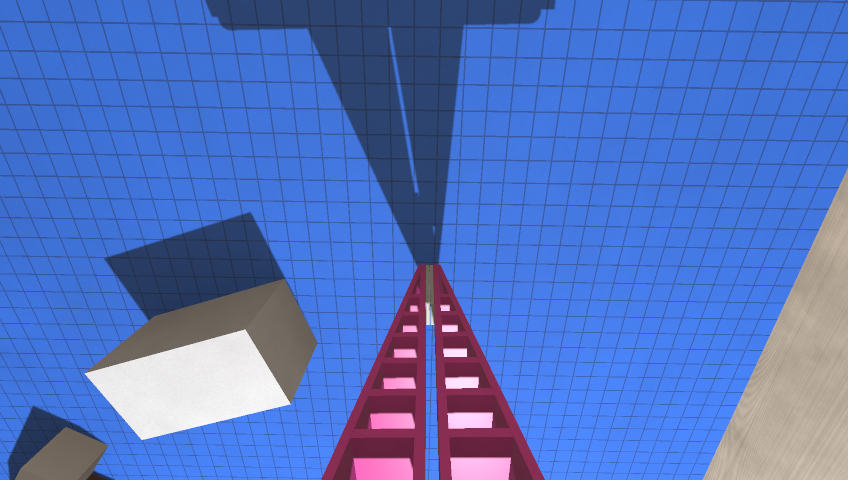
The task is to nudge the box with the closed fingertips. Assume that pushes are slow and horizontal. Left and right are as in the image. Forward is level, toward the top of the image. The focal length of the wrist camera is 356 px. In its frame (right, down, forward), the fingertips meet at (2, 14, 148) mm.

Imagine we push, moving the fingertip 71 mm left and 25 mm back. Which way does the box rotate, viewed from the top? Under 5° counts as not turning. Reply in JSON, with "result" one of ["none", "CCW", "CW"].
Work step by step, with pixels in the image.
The push goes from (429, 274) to (269, 323).
In the image, it goes mostly left.
The center of mass is at (216, 356). Projected to the push's height, it's at (230, 337).
The push's line passes through the center of mass.
Pushing left, through the center of mass, slides it with almost no turn.
Answer: {"result": "none"}

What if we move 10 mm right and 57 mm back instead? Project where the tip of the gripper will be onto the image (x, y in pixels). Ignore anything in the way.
(448, 381)
